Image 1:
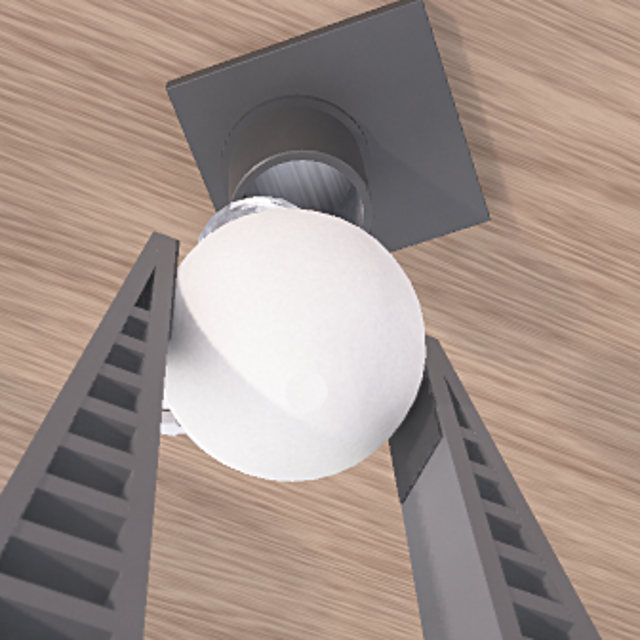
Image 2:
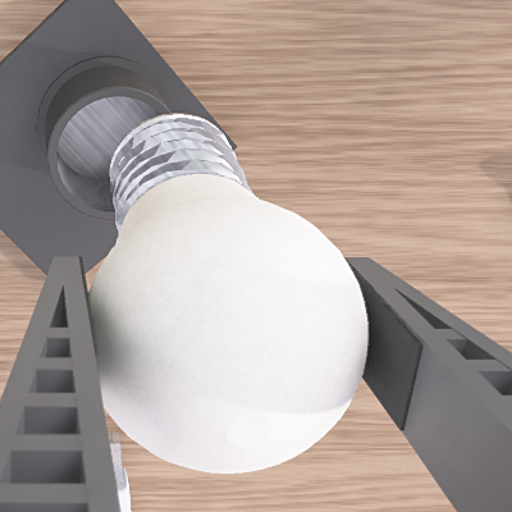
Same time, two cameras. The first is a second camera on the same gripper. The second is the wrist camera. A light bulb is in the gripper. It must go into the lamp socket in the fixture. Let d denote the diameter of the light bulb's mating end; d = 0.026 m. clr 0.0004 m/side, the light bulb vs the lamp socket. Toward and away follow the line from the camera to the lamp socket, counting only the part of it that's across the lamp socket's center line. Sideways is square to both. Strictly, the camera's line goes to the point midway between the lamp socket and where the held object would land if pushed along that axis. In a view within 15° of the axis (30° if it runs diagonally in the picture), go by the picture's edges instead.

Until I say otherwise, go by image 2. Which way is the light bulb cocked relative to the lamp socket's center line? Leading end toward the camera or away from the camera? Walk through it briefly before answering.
Leading end at (170, 167)
50 mm back along its center line: (215, 319)
If it were straight, that would be at (220, 259)
The difference has a component of 56.4 px away from the camera
At about 5.71 px/mm, that's 56.4 / 5.71 = 9.9 mm
Its rear end leans asin(9.9 / 50) = 11° that way, so its leading end points toward the camera
Answer: Toward
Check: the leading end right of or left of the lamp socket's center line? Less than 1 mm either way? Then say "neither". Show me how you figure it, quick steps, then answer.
Leading end at (170, 167), lamp socket at (115, 155)
Gap along the axis ≈ 20.0 mm
Pushed straight in, it lands at (156, 143)
Its miss has a component of 42.2 px right
Scale that way ≈ 4.5 px/mm
Offset = 42.2 / 4.5 = 9.4 mm
Answer: Right
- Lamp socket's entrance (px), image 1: (301, 218)
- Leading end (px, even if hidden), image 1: (258, 256)
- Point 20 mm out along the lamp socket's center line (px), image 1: (305, 260)
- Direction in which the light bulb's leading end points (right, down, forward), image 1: [-0.07, -0.23, 0.97]
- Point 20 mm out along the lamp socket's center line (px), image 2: (125, 181)
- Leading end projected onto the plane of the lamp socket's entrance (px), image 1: (256, 214)
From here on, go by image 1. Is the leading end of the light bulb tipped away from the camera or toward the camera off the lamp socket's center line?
Away
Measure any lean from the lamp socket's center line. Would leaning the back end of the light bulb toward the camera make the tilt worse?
Yes
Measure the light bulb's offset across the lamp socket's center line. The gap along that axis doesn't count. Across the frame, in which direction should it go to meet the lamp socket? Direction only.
right
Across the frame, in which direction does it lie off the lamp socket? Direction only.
left
